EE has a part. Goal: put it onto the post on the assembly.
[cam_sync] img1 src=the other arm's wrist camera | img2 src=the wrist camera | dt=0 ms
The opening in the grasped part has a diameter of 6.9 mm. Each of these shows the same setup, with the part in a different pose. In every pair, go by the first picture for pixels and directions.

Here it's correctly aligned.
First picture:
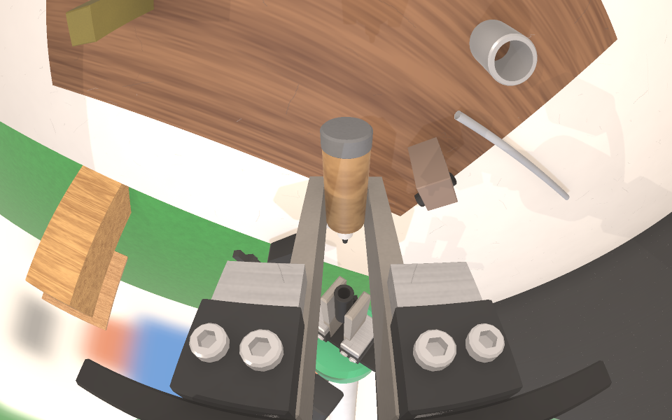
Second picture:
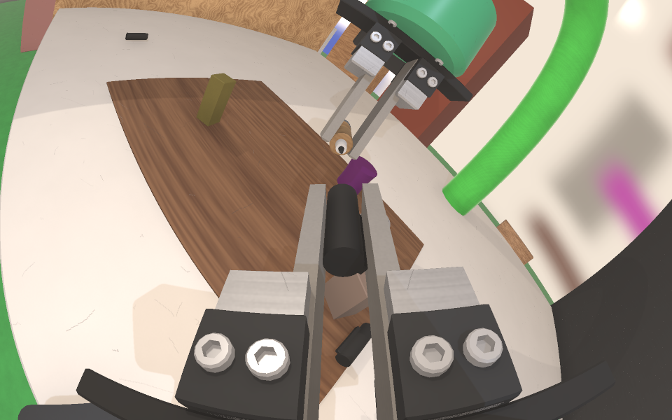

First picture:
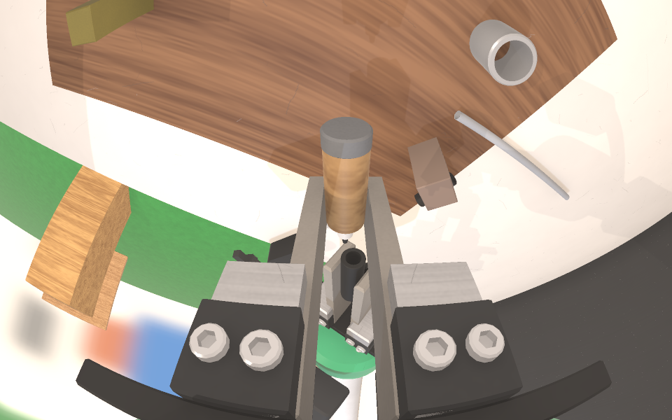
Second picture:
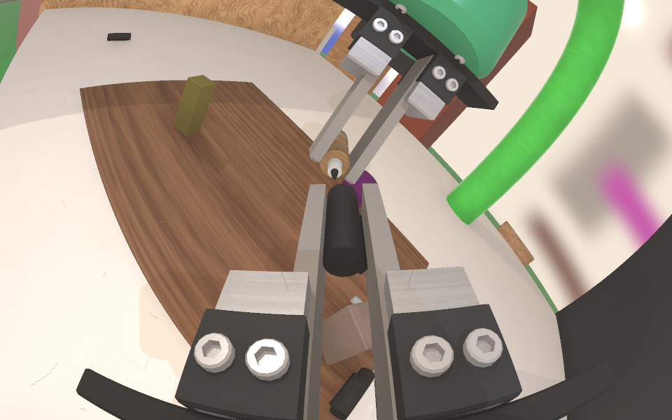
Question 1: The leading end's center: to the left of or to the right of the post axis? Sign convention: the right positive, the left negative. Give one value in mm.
3.6
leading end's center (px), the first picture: (353, 257)
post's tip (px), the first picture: (345, 241)

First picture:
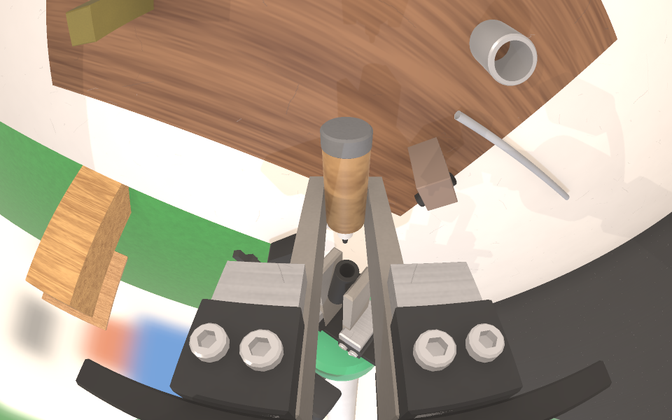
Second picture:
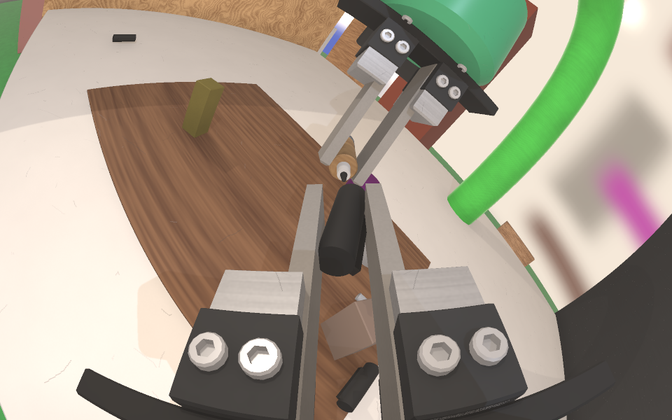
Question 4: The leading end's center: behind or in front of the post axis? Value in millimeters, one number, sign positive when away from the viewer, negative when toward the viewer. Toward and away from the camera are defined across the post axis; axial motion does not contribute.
-2.9
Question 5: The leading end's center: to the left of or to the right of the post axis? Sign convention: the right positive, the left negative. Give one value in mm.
1.2
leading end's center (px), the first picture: (347, 270)
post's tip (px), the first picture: (345, 241)

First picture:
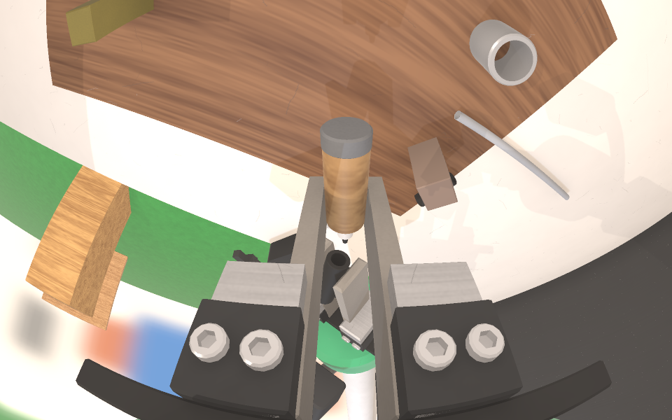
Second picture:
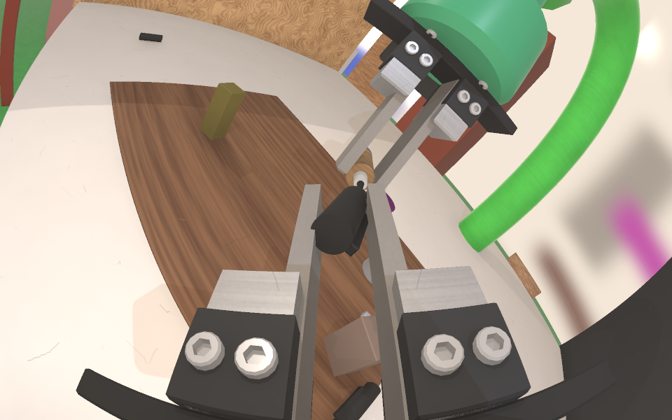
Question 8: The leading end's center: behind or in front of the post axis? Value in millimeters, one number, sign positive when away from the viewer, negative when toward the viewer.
0.5
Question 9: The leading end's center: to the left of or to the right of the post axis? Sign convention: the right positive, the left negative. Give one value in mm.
-2.6
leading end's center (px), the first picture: (338, 259)
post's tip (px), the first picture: (345, 241)

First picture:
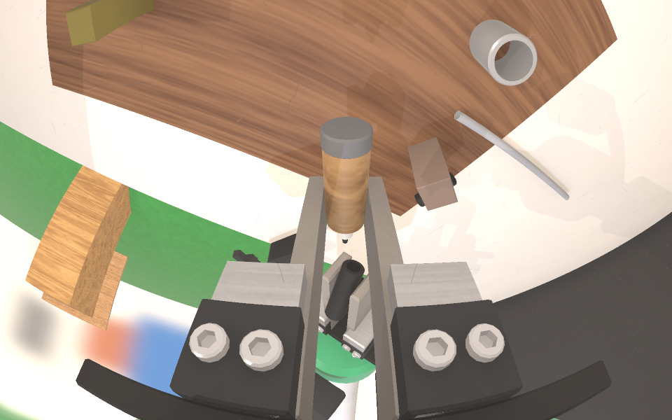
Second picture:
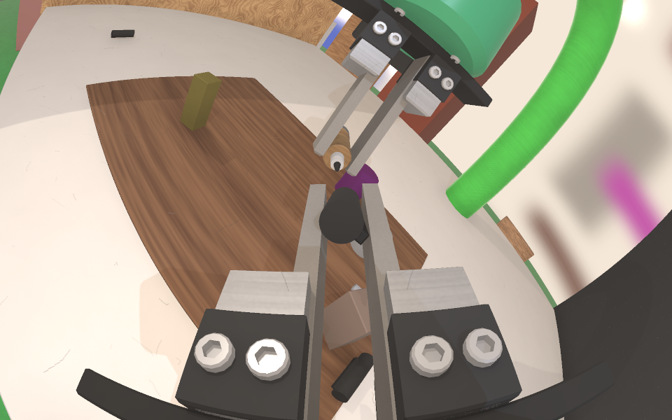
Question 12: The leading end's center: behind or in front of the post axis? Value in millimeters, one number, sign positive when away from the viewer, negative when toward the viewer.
1.2
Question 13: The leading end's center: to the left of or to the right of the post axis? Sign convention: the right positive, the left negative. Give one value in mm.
4.1
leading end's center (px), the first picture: (353, 266)
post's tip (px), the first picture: (345, 241)
